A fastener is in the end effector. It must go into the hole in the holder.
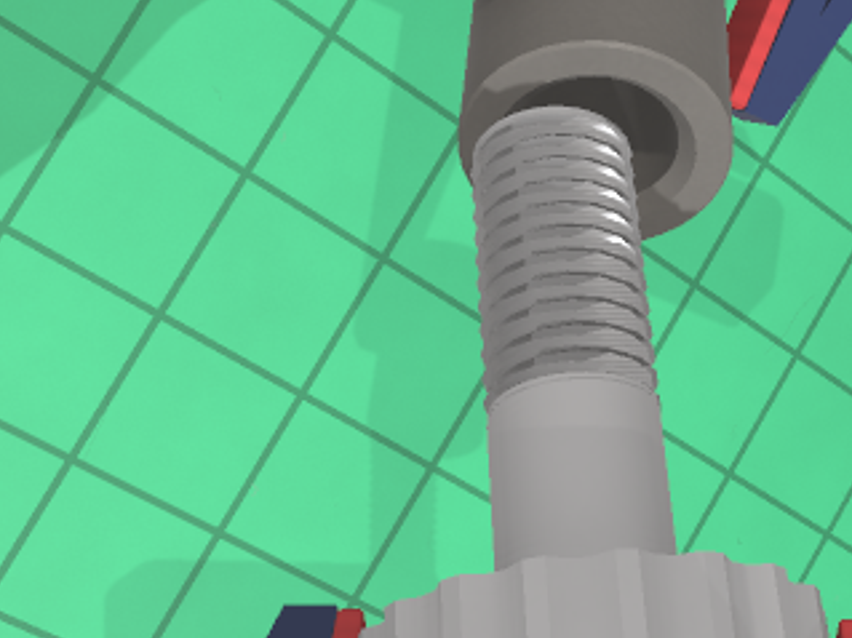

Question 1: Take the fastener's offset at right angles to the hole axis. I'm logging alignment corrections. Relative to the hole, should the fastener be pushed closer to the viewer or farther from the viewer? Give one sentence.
It should be pushed farther from the viewer.
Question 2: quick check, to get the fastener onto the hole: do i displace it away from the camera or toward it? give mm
away from the camera, 2 mm
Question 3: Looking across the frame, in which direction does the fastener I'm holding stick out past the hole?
To the left.
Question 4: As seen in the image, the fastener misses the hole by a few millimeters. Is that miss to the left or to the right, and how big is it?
To the left, 4 mm
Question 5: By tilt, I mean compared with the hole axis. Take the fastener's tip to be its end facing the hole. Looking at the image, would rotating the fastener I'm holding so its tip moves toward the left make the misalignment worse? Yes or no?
Yes
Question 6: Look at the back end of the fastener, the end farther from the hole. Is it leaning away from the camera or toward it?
Away
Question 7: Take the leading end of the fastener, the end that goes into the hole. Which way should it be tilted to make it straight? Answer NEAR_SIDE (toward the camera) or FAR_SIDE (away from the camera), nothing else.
FAR_SIDE
